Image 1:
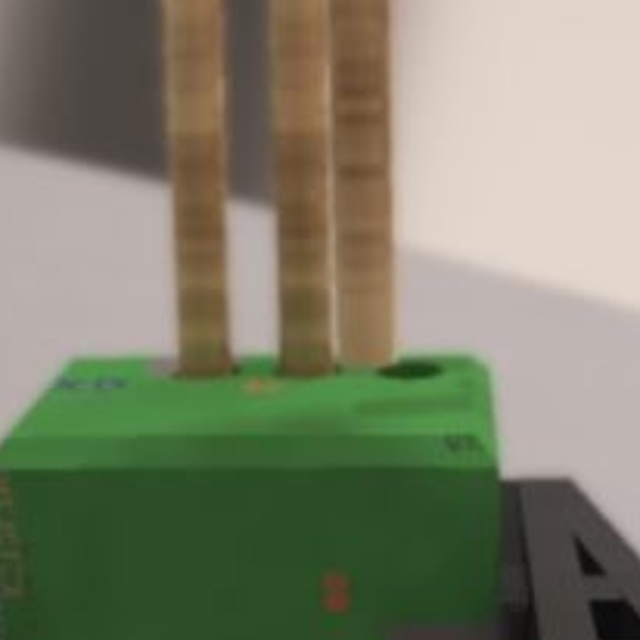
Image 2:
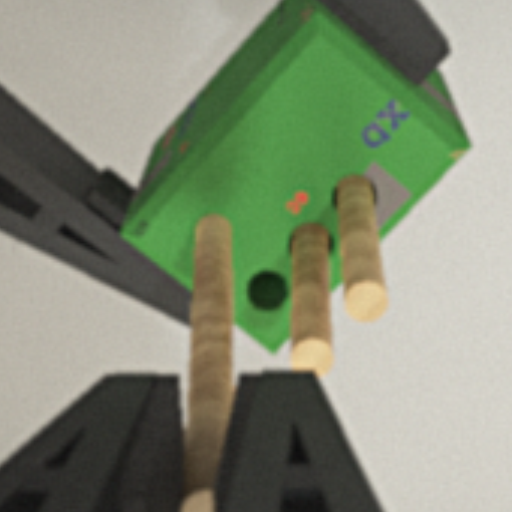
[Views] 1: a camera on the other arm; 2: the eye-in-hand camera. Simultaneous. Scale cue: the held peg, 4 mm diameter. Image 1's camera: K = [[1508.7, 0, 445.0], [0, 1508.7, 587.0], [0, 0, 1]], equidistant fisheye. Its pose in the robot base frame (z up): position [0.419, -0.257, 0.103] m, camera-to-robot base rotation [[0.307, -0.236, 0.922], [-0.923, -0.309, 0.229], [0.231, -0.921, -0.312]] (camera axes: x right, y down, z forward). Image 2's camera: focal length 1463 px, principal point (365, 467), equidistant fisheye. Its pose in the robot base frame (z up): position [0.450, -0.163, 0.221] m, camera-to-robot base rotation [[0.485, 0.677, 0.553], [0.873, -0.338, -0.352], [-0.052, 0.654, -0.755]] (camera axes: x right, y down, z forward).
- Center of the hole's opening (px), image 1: (408, 369)
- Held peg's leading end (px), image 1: (367, 361)
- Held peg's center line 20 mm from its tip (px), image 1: (360, 60)
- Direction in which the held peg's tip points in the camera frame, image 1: [0.01, 0.94, 0.35]
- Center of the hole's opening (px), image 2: (267, 291)
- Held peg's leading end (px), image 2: (214, 231)
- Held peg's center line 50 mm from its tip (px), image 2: (209, 446)
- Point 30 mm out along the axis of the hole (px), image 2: (260, 402)
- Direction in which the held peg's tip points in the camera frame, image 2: [-0.09, -0.49, 0.87]
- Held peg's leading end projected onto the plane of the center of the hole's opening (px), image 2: (215, 222)
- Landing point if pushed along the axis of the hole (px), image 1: (367, 408)

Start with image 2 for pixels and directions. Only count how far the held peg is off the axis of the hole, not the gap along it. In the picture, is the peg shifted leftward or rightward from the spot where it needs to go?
It's shifted leftward.

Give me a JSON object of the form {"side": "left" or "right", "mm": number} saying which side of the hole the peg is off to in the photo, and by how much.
{"side": "left", "mm": 6.7}

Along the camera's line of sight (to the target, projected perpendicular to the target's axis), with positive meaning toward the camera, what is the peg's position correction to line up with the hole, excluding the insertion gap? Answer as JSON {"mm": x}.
{"mm": -7.5}

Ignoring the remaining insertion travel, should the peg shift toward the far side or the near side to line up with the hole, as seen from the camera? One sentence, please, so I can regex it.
It should shift toward the far side.

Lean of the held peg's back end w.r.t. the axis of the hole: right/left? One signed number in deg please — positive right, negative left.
2.9

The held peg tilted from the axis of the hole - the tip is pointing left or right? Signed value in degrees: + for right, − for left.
-2.9

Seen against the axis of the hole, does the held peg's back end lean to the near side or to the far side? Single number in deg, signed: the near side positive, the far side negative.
-1.0

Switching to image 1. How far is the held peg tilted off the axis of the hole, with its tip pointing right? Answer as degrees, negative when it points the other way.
0.6
